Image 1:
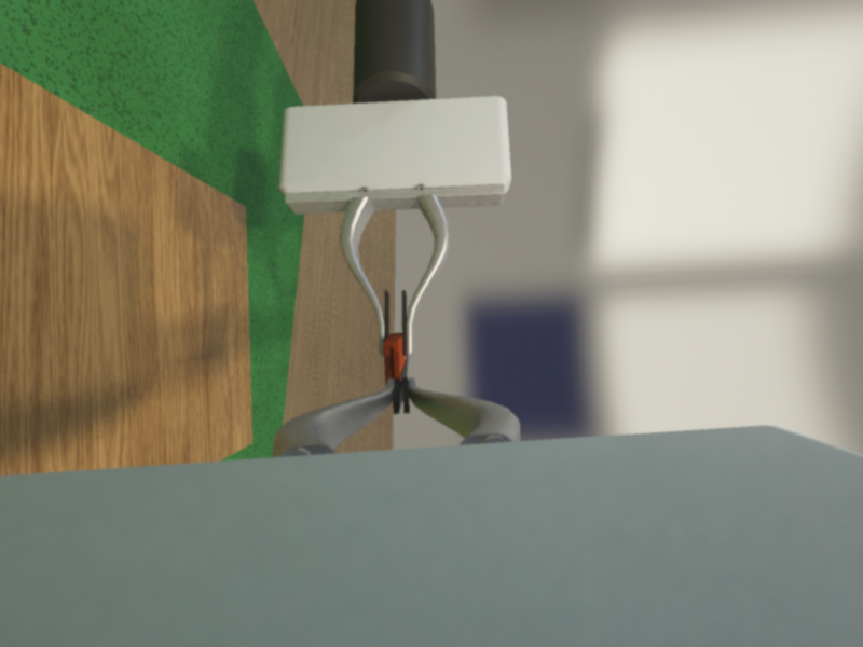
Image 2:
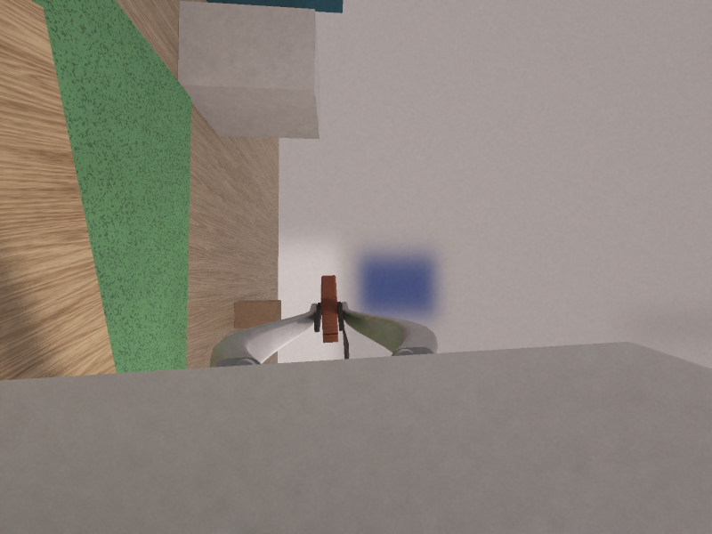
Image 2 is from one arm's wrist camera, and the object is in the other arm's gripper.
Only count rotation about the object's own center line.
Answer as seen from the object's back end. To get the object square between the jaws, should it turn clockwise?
no
